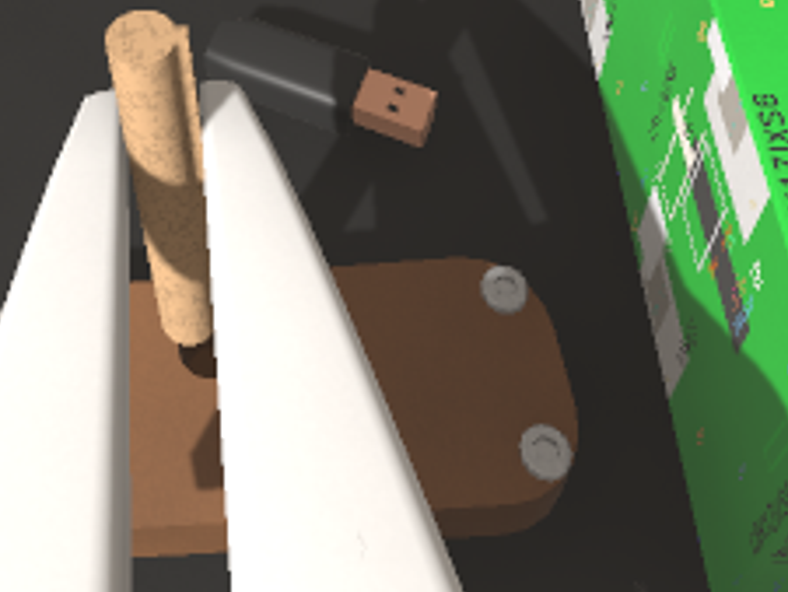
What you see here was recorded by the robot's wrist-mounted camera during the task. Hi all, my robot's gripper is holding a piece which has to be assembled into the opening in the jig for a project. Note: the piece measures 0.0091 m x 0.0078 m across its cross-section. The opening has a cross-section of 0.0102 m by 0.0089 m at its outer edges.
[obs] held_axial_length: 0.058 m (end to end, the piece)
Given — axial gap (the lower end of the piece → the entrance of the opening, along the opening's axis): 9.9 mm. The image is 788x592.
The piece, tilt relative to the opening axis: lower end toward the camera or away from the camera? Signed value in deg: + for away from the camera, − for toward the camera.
-7
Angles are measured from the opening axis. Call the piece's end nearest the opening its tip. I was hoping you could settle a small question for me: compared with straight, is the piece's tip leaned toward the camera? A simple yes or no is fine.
Yes
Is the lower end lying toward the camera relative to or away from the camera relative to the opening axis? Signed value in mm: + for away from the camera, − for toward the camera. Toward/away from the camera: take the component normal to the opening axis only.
0.4
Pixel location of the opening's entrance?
(208, 345)
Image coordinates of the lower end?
(189, 317)
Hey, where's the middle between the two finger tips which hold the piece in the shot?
(163, 96)
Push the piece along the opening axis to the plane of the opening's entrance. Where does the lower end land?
(195, 345)
